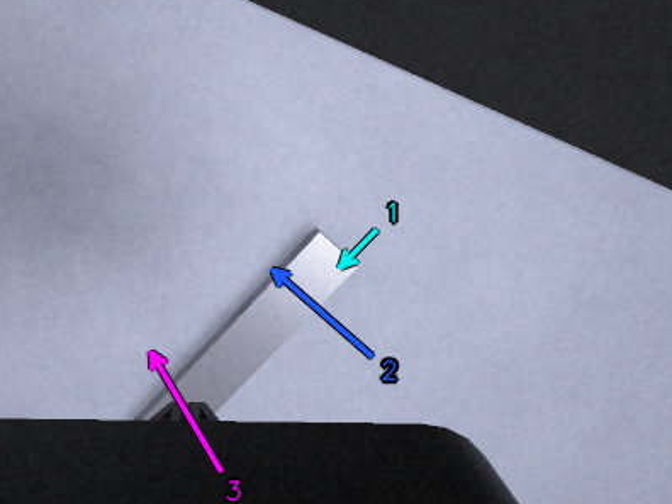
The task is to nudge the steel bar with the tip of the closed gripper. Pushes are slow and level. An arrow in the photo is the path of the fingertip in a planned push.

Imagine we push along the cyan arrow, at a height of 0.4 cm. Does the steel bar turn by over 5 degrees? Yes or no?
No
